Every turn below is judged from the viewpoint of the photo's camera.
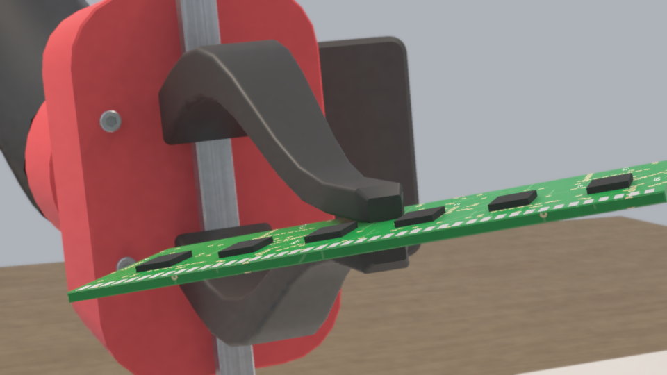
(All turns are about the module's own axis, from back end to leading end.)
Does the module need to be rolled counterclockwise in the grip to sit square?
no
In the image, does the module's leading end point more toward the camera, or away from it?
toward
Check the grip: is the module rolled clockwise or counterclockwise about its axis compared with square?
counterclockwise
